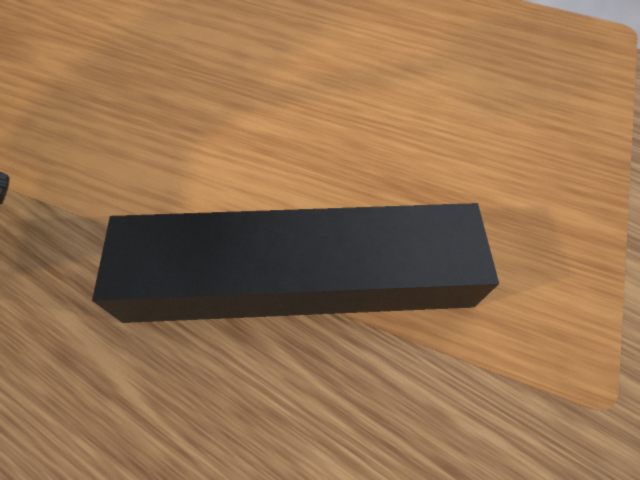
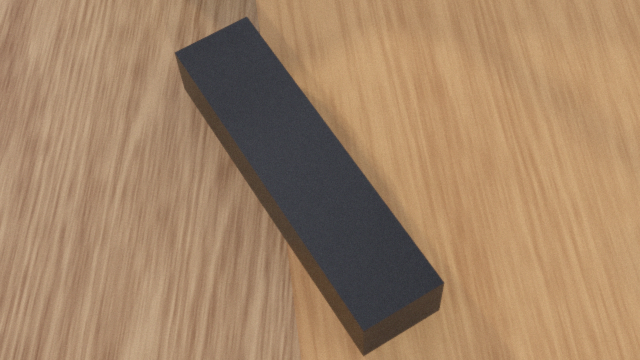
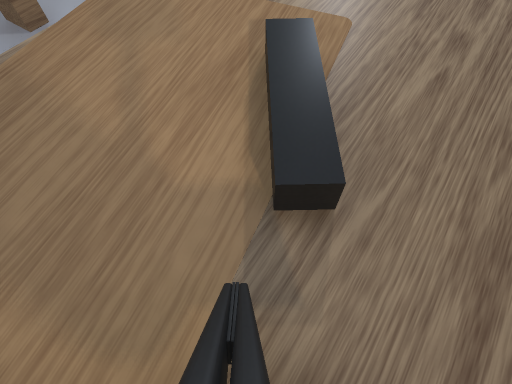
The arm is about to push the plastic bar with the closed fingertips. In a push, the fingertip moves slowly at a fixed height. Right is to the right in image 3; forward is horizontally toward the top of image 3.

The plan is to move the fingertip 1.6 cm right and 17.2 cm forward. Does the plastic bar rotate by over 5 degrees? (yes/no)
no

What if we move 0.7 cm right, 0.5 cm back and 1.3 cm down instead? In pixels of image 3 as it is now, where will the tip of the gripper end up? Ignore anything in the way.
(253, 309)

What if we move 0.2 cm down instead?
(236, 293)
